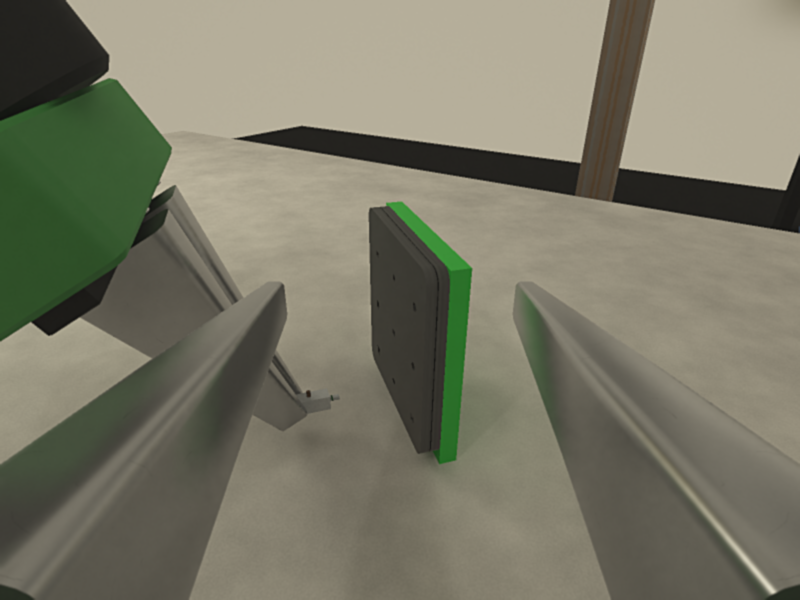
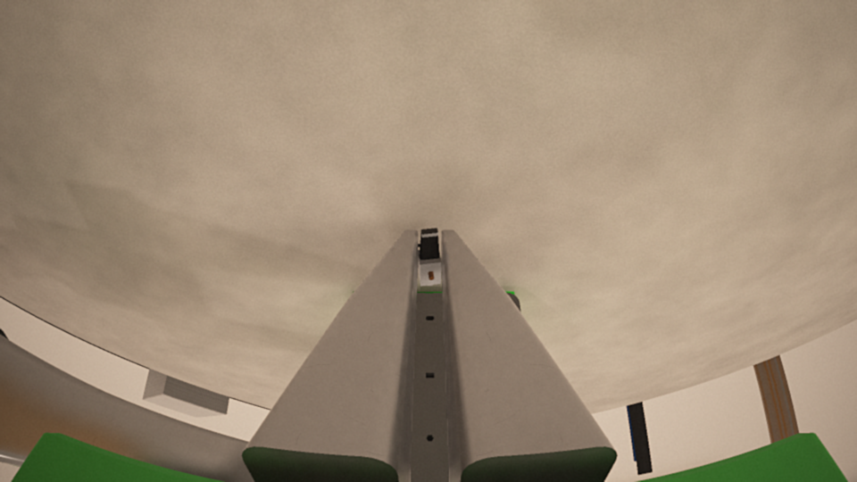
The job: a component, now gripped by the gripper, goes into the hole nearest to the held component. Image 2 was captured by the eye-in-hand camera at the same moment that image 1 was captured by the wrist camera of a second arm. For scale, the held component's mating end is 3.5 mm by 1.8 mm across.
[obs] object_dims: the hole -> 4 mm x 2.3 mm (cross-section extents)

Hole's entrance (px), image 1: (393,381)
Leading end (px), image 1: (339,396)
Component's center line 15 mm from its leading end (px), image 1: (307,402)
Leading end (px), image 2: (429,283)
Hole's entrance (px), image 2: (429,318)
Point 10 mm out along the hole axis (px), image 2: (429,308)
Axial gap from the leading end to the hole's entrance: 27.0 mm
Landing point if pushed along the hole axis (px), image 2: (429,312)
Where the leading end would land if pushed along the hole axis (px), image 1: (393,386)
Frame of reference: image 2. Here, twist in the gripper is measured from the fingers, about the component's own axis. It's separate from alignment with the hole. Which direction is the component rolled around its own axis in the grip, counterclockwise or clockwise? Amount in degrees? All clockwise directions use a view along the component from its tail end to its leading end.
Unclear from this view: probably between 16° clockwise and 18° counterclockwise. I'd look again from closer, or from another side.
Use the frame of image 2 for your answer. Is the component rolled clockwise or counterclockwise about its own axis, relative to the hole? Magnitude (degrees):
Can't tell exactly from this view: probably between 1° counterclockwise and 35° counterclockwise. I'd look again from closer, or from another side.
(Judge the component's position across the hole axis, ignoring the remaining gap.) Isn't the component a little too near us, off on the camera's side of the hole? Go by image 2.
No
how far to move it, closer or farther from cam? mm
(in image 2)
closer, 2.9 mm
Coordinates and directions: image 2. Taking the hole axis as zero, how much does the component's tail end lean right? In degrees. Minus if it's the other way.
0
